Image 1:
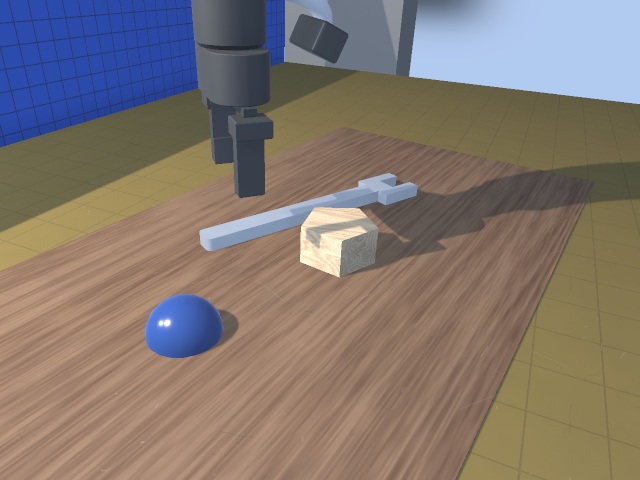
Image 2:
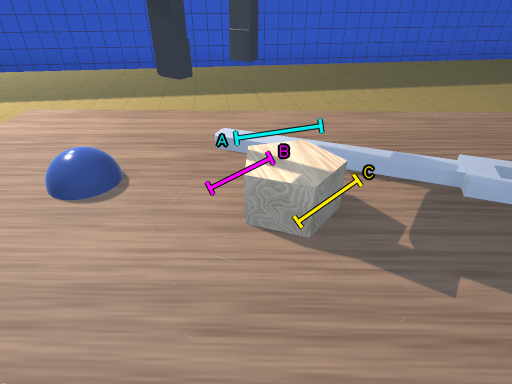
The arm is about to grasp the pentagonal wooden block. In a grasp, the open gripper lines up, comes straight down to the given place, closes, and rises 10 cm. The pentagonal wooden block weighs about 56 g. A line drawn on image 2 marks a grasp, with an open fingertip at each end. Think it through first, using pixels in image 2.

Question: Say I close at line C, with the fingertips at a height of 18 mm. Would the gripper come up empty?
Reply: Open fingertips: (298, 221) and (357, 180)
Way in: clear.
The fingers overlap it by 16 mm from their tips.
Width at the pads: 44 mm
Once gripped, the pads press on it about 20° from head-on.
Weight: about 56 g
Center of mass: (289, 183), 25 mm horizontally from the middle of where it's gripped
The pads can hold that.
Answer: No.
